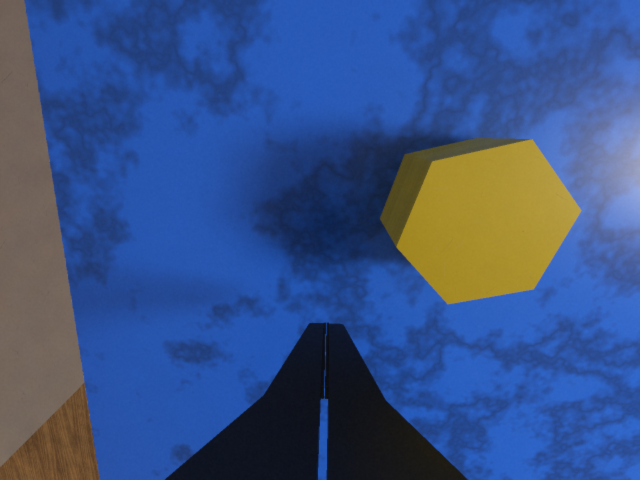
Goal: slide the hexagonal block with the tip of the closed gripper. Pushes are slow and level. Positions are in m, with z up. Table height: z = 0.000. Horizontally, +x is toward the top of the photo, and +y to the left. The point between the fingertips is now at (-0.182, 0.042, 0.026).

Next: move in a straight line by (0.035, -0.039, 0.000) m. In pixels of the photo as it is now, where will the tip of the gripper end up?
(445, 239)

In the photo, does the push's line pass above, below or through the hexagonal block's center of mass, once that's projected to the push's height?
Through it

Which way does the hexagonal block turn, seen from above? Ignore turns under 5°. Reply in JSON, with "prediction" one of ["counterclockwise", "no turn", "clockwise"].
{"prediction": "no turn"}
